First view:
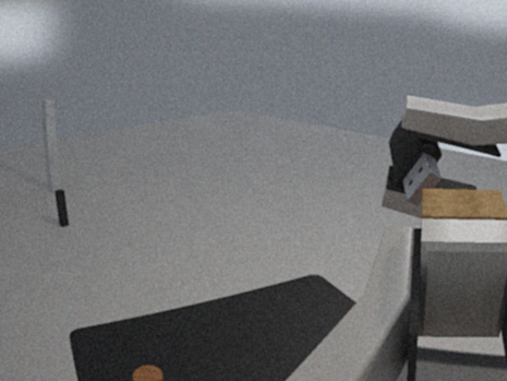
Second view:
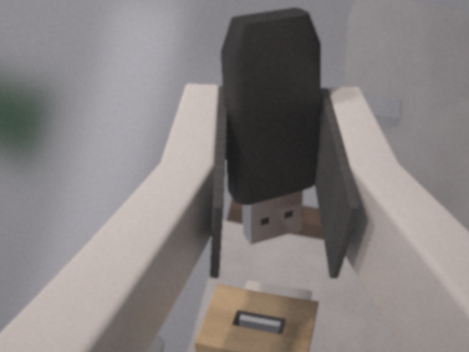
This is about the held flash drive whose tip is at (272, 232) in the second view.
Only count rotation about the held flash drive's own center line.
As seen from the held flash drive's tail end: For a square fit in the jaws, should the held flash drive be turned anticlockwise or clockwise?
Clockwise
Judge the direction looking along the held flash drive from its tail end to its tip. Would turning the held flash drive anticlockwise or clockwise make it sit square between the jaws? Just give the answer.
Clockwise
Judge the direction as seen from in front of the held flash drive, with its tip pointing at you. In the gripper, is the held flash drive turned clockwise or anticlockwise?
Clockwise
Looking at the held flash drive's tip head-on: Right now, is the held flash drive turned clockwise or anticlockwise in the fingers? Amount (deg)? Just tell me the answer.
Clockwise, 20.2 degrees
